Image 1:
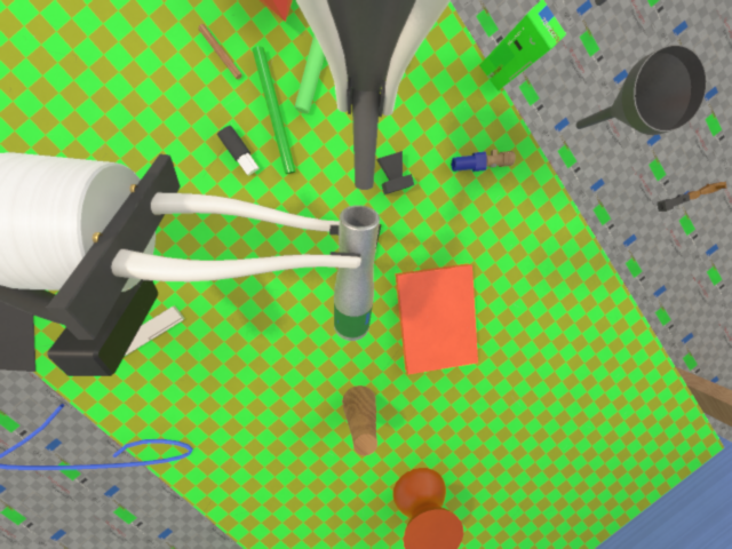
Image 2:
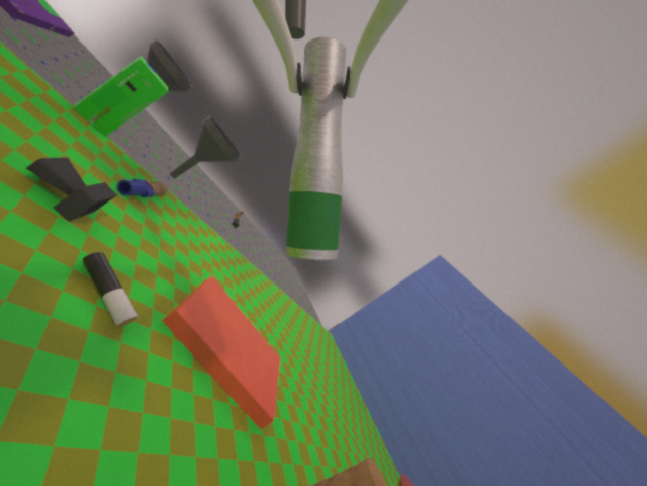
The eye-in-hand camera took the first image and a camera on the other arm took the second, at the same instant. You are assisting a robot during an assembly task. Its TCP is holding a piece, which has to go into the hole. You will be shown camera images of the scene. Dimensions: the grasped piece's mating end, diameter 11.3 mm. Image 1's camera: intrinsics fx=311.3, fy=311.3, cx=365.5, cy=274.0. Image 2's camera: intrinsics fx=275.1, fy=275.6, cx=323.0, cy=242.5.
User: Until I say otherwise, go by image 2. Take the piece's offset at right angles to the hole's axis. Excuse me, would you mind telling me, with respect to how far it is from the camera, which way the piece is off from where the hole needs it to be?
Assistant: Too far from the camera
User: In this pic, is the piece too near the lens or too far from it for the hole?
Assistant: Too far
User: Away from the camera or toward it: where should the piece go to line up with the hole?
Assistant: Toward it
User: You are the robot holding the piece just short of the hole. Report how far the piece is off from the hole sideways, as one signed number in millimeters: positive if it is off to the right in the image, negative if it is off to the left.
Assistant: -14 mm
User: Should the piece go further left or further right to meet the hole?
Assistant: right
